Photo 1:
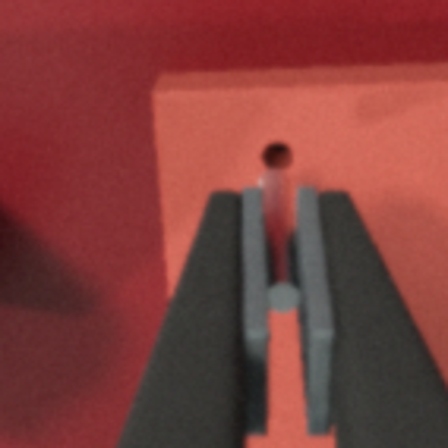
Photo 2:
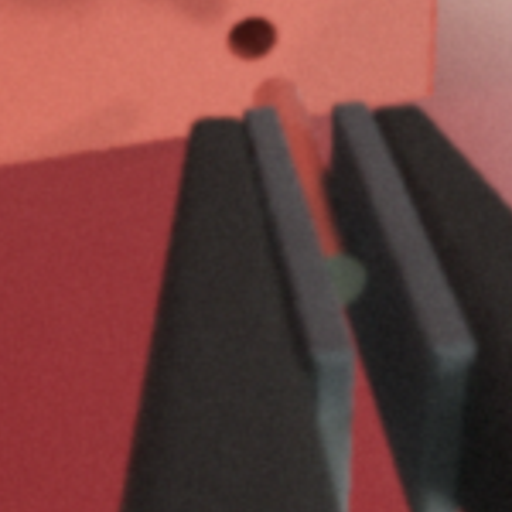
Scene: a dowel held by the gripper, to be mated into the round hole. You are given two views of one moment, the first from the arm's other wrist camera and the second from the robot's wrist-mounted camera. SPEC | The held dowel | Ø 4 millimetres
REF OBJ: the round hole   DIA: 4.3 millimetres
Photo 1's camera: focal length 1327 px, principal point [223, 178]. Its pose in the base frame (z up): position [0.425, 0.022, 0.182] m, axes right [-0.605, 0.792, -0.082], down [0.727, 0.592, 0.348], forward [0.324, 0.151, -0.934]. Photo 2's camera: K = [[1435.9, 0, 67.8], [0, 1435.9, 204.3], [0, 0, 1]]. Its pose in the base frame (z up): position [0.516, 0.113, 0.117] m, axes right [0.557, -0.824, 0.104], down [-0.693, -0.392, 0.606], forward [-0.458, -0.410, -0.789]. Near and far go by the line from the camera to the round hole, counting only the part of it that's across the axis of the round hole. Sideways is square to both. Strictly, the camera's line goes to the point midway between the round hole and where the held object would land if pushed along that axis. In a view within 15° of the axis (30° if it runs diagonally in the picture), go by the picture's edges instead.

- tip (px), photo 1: [274, 181]
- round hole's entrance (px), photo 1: [278, 157]
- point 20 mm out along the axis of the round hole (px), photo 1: [270, 211]
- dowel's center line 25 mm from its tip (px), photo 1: [281, 286]
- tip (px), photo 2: [276, 99]
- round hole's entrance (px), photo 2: [251, 39]
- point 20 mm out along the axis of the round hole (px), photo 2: [305, 173]
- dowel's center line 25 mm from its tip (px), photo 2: [328, 259]
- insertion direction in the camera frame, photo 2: [-0.10, -0.61, 0.79]
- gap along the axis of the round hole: 9.6 mm
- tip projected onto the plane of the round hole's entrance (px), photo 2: [252, 39]
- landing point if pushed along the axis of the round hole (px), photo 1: [277, 157]

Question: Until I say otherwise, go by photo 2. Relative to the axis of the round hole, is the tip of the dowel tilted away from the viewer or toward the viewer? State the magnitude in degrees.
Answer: away, 9°

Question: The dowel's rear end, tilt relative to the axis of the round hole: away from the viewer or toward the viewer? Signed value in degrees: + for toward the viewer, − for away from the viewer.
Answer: 9

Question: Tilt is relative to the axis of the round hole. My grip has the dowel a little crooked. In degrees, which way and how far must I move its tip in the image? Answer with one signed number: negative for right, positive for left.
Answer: 2°

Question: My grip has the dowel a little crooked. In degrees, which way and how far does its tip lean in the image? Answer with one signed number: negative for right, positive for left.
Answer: -2°
